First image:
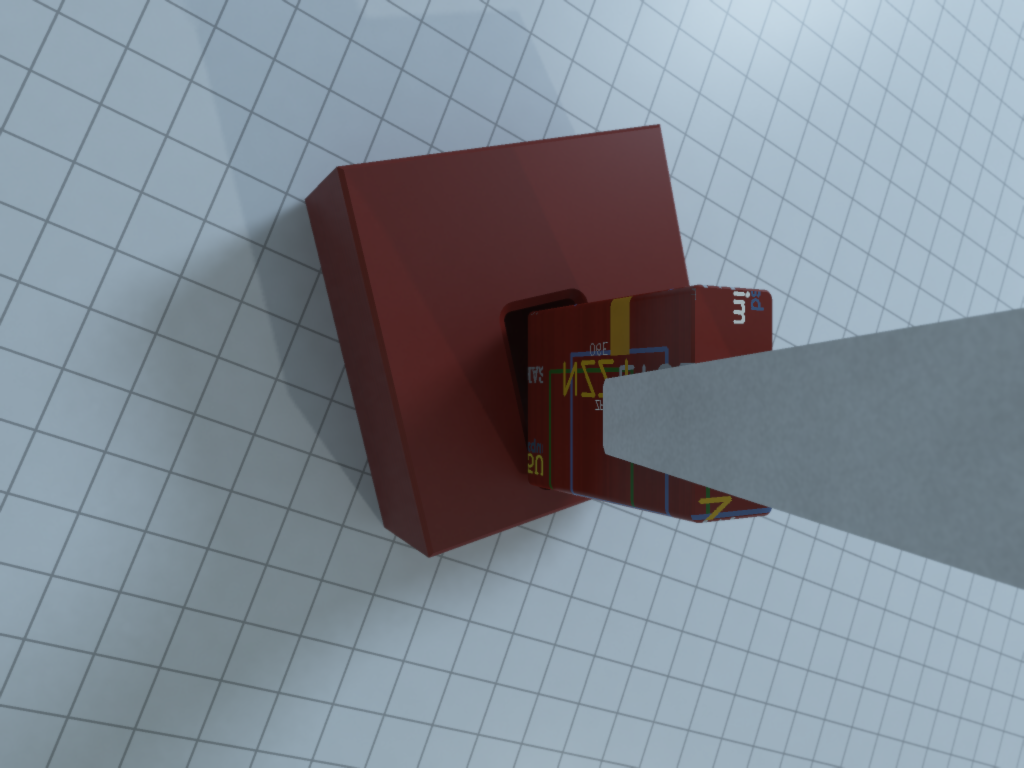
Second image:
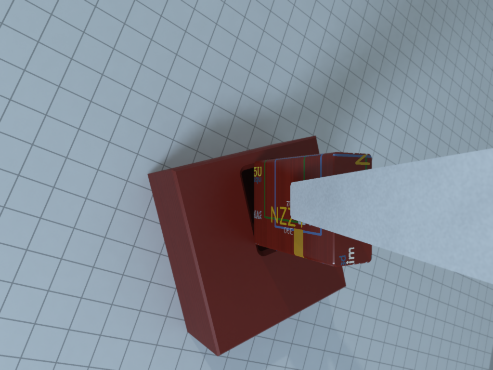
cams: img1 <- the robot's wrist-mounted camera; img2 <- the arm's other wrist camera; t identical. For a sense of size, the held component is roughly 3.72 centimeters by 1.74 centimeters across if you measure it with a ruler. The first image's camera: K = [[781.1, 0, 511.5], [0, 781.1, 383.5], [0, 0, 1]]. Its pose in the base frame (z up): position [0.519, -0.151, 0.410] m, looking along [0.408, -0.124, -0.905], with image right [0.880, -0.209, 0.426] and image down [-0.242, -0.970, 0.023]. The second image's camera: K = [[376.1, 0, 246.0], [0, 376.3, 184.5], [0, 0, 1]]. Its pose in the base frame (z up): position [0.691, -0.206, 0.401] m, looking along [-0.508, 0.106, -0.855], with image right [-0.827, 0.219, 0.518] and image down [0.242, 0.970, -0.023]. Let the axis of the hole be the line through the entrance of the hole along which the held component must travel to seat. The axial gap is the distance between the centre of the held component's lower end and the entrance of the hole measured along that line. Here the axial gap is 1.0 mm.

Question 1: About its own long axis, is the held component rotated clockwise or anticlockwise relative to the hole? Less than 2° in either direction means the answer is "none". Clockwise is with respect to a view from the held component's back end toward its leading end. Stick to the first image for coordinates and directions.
Clockwise

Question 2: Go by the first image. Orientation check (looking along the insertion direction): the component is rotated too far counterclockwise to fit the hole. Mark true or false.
False

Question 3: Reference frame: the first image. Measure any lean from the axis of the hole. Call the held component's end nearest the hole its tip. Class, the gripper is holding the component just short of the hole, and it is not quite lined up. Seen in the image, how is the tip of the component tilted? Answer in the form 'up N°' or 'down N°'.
down 2°

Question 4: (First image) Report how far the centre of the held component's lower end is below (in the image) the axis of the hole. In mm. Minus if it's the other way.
2

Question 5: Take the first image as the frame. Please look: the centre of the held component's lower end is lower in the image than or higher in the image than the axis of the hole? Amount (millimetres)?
2 mm lower

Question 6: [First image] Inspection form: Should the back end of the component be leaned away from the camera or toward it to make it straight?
The back end should be leaned 3° toward the camera.

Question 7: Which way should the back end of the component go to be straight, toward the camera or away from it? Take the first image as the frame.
Toward the camera, by 3°.

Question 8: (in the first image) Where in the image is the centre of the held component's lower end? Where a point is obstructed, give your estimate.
(561, 398)

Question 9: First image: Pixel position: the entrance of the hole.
(560, 388)

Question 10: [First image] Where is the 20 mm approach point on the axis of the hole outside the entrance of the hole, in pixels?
(609, 391)

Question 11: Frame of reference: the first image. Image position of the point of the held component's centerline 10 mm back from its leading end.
(587, 398)

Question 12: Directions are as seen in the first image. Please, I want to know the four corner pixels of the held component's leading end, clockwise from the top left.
(528, 313), (593, 316), (593, 479), (528, 483)

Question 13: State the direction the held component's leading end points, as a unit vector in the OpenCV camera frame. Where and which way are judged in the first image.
[-0.47, 0.00, 0.88]

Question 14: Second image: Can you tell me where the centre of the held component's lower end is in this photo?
(270, 202)

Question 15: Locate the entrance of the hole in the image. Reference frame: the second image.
(268, 206)

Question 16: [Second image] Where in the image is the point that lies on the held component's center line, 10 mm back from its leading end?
(282, 203)

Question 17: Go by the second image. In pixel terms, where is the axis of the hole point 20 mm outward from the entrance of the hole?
(296, 208)

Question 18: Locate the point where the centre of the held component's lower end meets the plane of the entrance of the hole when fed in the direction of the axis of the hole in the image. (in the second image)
(269, 202)

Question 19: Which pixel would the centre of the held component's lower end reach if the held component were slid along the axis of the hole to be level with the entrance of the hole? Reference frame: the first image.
(559, 397)
